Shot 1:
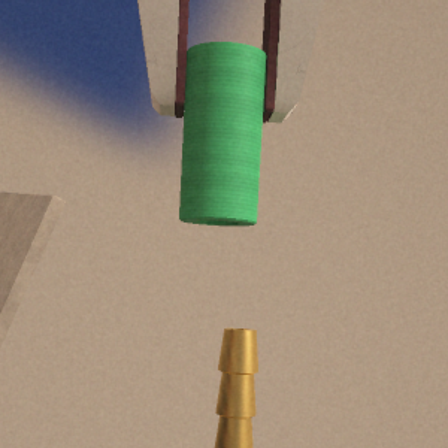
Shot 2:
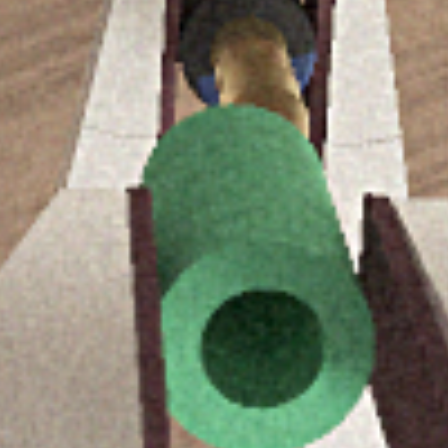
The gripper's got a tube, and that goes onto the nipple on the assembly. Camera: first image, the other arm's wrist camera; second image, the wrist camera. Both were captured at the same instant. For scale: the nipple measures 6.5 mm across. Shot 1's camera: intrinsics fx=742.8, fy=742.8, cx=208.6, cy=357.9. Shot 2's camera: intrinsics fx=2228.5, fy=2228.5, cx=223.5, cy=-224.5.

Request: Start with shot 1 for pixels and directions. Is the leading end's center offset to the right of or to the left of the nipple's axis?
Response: left
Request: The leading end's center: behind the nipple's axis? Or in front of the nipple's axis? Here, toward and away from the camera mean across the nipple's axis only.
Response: behind
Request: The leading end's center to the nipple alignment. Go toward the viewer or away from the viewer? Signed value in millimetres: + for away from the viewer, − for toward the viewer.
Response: -2.1
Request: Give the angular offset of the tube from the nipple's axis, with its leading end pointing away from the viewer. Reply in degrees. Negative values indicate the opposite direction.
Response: 0
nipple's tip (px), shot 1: (240, 329)
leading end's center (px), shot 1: (217, 222)
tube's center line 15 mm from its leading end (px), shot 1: (222, 125)
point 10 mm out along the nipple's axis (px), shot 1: (243, 265)
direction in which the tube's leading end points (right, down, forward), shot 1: [-0.05, 0.99, 0.09]
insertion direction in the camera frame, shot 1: [-0.05, 0.99, 0.09]
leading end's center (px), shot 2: (232, 193)
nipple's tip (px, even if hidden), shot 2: (274, 153)
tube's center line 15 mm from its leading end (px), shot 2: (248, 276)
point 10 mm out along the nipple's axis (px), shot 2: (286, 198)
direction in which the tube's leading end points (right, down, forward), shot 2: [-0.06, -0.14, 0.99]
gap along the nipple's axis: 16.6 mm
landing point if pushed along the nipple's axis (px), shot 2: (218, 119)
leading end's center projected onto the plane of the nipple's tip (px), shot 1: (212, 327)
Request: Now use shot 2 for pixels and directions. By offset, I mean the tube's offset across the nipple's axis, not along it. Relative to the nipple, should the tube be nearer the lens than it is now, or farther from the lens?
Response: Farther
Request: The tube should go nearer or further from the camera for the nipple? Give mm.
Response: Further, 3.5 mm.
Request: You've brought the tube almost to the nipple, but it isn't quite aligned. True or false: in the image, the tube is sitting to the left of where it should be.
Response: True
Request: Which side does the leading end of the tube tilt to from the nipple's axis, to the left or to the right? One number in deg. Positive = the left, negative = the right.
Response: 0
